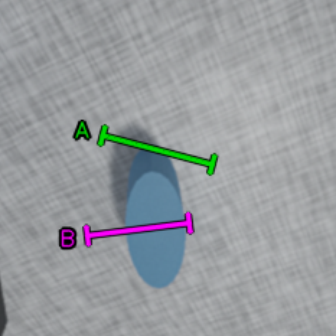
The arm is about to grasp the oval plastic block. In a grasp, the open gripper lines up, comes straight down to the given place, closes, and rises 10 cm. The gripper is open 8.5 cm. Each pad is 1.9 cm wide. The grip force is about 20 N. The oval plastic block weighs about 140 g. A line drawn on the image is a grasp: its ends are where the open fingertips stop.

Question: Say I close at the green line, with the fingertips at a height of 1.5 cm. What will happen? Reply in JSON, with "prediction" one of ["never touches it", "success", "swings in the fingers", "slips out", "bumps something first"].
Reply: {"prediction": "slips out"}
